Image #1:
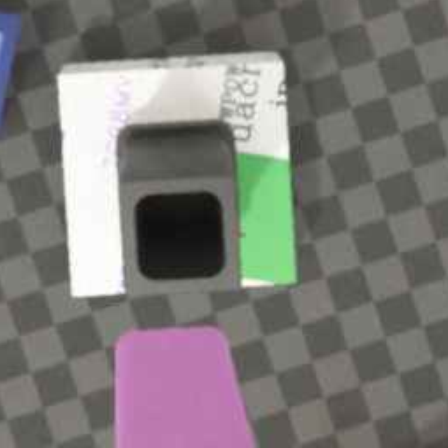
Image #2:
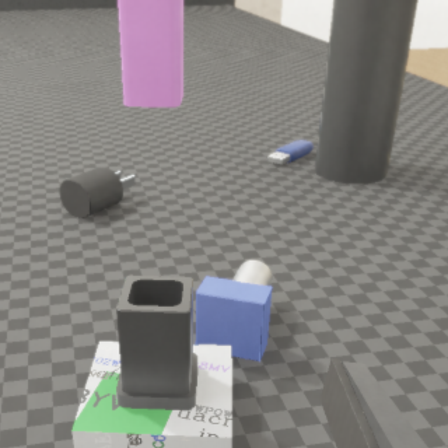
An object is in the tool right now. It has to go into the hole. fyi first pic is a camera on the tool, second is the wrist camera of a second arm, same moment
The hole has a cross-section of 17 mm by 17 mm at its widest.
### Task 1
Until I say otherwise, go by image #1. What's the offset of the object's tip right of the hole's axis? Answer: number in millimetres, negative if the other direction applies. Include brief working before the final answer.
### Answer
Tip at (173, 383), hole at (179, 236)
Gap along the axis ≈ 59.0 mm
Pushed straight in, it lands at (170, 232)
Its miss has a component of 9.2 px left
Scale that way ≈ 5.22 px/mm
Offset = 9.2 / 5.22 = 1.8 mm
Answer: -1.8
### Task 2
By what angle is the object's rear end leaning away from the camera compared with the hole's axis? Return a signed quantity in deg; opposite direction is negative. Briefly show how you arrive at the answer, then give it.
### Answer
If it were straight, the object would be seen about 27° from end-on
It's seen about 26° from end-on
Its rear end leans 27 - 26 = 1° closer to the camera, so its tip points farther from the camera
Answer: -1
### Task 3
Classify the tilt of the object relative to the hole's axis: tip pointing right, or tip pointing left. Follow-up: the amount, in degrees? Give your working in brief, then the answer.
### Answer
Tip at (173, 383)
10 mm back along its center line: (177, 422)
If it were straight, that would be at (173, 423)
The difference has a component of 4.2 px right
At about 8.06 px/mm, that's 4.2 / 8.06 = 0.5 mm
Its rear end leans asin(0.5 / 10) = 3° that way, so its tip points left
Answer: 3° left
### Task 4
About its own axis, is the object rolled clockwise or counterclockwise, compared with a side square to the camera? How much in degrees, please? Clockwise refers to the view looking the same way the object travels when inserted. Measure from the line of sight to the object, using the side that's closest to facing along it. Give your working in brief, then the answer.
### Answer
Across its tip, its midline runs from (117, 387) to (228, 380)
Square to the camera, that would run from (117, 391) to (228, 375)
So it's rolled about 5° clockwise
Answer: 5° clockwise
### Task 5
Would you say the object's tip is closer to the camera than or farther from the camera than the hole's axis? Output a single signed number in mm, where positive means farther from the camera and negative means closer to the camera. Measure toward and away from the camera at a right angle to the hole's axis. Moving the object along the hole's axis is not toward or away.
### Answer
-0.8
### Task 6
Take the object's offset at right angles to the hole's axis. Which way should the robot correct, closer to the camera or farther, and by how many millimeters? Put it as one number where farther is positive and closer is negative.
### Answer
+0.8 mm
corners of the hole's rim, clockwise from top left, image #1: (132, 195), (221, 189), (226, 277), (138, 282)
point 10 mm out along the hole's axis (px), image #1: (180, 255)
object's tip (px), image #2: (154, 98)
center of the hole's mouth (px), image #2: (156, 292)
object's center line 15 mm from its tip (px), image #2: (152, 38)
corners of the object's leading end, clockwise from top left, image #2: (131, 90), (184, 91), (179, 107), (122, 106)
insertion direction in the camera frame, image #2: [0.01, 0.84, 0.54]
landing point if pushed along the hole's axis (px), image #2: (159, 289)
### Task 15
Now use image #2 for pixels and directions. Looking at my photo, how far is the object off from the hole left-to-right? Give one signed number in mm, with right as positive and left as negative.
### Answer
+1.0 mm
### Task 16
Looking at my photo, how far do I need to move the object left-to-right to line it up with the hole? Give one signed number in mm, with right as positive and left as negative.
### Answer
-1.0 mm
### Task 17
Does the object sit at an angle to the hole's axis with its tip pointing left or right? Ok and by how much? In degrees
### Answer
0°
